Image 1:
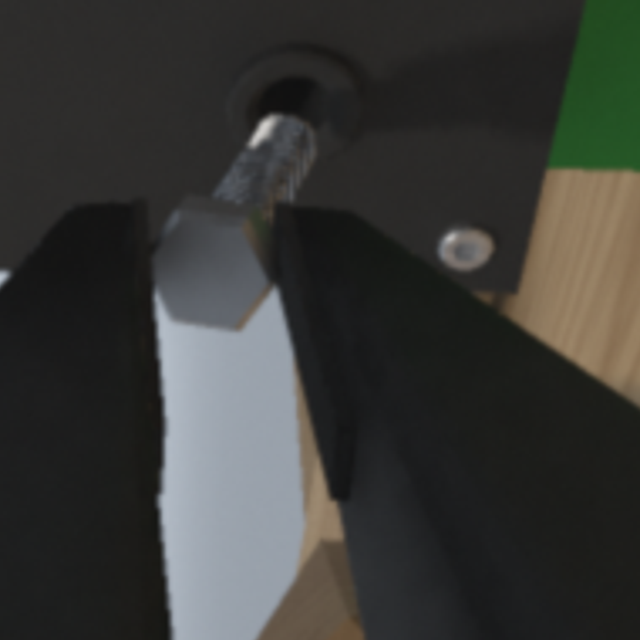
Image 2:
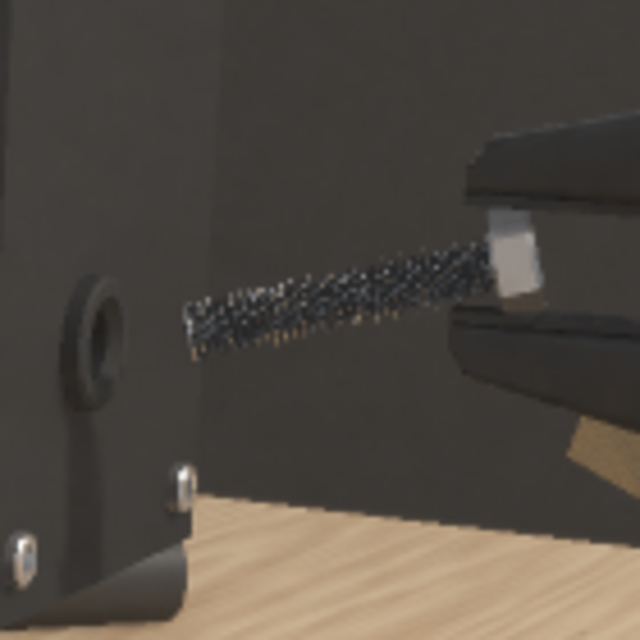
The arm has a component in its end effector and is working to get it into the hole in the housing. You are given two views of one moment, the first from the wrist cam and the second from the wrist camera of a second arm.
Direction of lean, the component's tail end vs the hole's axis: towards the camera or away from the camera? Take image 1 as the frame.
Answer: Towards
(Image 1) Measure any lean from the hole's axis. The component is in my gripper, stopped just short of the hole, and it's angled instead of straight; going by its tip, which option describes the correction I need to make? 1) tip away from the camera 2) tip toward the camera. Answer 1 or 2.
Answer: 2
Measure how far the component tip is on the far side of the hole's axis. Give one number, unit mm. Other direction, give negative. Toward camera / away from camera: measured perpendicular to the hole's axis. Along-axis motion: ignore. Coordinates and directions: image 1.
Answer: -1.6
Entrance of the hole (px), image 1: [295, 113]
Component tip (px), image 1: [286, 143]
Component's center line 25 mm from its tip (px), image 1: [217, 256]
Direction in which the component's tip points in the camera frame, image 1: [0.37, -0.33, 0.87]
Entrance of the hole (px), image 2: [106, 344]
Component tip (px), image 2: [189, 332]
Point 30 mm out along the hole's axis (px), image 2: [463, 371]
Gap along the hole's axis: 6.6 mm
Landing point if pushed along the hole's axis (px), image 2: [113, 327]
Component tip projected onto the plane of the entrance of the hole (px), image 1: [281, 98]
